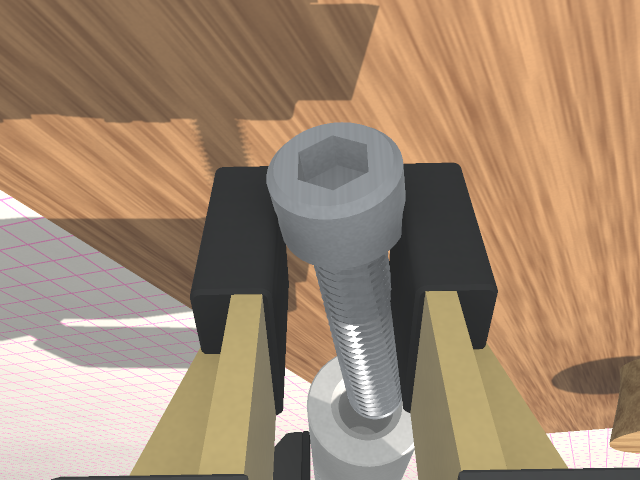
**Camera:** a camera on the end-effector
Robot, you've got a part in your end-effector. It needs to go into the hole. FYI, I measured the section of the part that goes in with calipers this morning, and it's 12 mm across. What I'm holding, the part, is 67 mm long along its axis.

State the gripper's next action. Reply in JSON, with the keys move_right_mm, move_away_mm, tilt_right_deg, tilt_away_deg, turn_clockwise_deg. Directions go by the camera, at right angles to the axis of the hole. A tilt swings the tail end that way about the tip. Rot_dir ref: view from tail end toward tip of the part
{"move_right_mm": -1.6, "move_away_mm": -0.3, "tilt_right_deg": 9, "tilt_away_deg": -7, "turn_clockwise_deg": 0}
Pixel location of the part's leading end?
(375,394)
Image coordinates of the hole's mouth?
(366,404)
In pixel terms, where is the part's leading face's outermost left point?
(349,391)
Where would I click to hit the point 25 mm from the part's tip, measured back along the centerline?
(364,331)
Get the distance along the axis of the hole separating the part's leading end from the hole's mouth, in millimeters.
6.8
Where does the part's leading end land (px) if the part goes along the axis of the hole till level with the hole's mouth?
(374,404)
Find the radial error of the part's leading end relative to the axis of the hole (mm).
1.7
